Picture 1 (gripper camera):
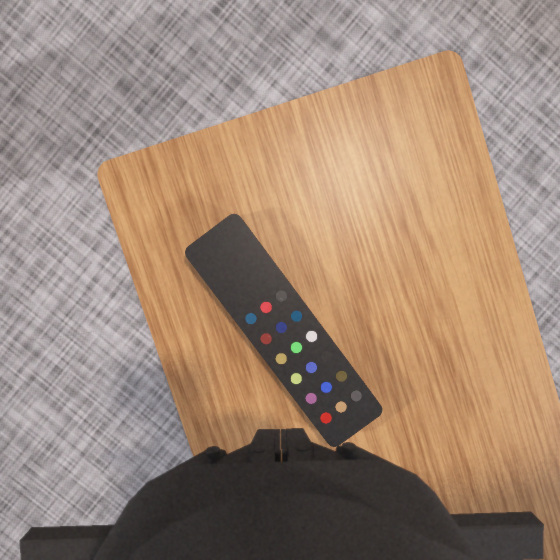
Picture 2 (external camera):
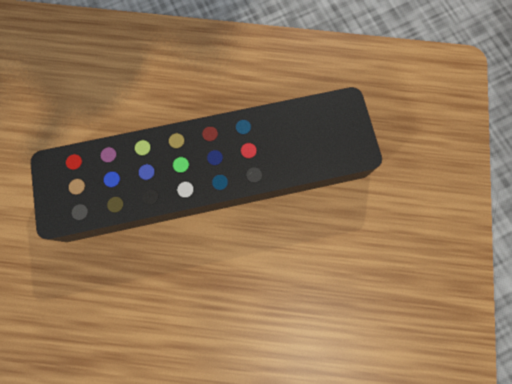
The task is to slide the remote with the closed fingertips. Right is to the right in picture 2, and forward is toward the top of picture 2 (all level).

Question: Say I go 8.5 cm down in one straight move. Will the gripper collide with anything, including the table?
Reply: No
